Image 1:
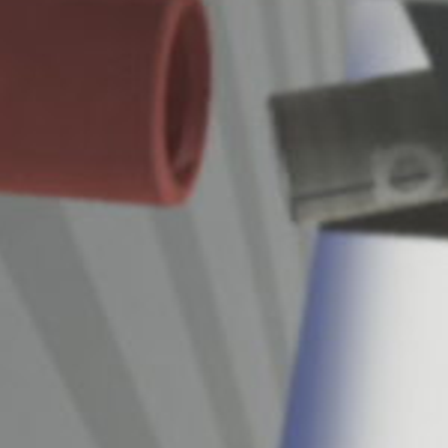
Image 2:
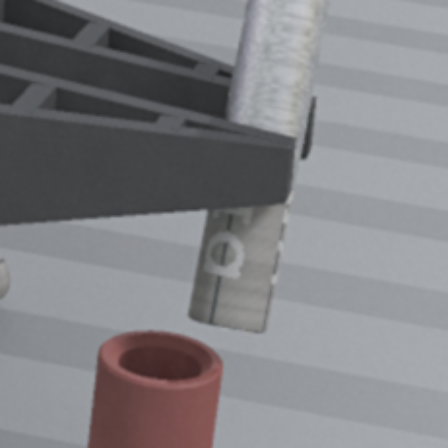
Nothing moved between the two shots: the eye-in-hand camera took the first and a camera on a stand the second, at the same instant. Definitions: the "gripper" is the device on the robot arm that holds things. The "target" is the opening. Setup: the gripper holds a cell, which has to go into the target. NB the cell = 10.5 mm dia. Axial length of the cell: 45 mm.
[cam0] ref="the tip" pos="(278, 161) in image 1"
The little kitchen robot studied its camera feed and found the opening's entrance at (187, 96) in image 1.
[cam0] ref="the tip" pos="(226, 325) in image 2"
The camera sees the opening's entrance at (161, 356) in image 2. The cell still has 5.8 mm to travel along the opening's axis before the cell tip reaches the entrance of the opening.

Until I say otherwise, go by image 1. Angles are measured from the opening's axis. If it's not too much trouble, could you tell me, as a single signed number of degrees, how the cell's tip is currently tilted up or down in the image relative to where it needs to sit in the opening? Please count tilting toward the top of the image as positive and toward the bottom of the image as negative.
-15°

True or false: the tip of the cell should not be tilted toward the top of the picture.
False

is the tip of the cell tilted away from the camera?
no

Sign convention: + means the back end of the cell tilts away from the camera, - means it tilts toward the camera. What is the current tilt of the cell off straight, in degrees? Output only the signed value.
+13

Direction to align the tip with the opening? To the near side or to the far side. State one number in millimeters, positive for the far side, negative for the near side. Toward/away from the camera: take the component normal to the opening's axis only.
-6.7

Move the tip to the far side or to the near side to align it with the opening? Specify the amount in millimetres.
6.7 mm to the near side

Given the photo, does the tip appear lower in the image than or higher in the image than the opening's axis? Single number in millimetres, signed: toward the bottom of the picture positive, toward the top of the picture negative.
4.2

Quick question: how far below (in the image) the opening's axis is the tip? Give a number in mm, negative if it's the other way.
4.2
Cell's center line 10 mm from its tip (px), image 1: (402, 138)
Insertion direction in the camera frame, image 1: [-1.00, -0.09, -0.02]
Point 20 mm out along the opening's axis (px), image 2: (178, 214)
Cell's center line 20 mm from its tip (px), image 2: (255, 173)
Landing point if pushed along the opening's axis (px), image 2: (221, 366)
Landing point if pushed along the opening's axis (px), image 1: (204, 154)

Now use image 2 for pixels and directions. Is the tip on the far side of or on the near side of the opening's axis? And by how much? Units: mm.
0.5 mm to the near side
